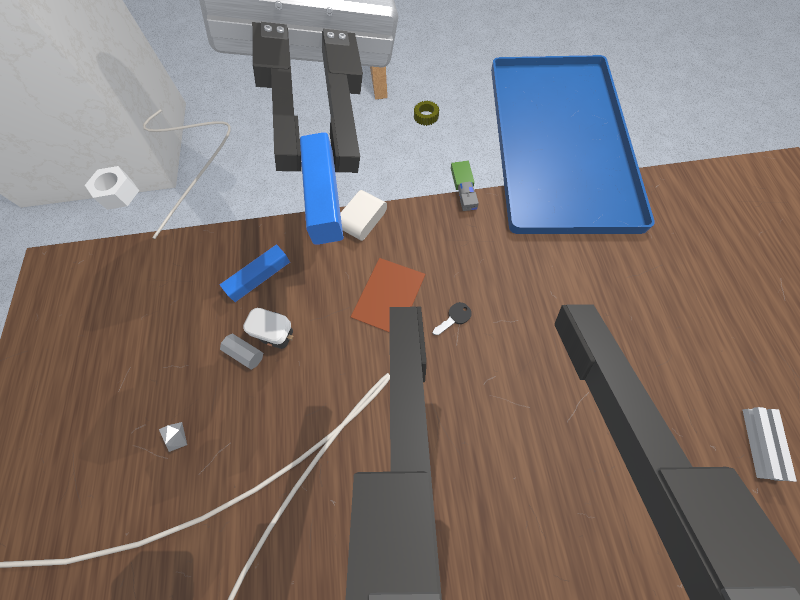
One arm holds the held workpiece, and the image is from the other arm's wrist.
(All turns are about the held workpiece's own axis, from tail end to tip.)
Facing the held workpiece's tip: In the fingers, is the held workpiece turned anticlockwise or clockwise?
Anticlockwise
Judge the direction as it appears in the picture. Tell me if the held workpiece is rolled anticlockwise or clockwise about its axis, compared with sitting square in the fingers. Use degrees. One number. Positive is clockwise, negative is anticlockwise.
-14.9
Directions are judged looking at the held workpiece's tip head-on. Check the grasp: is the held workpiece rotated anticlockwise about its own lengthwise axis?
Yes
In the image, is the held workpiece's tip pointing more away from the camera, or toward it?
Toward
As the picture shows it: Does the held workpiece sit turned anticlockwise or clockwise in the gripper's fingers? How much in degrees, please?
Anticlockwise, 14.9°
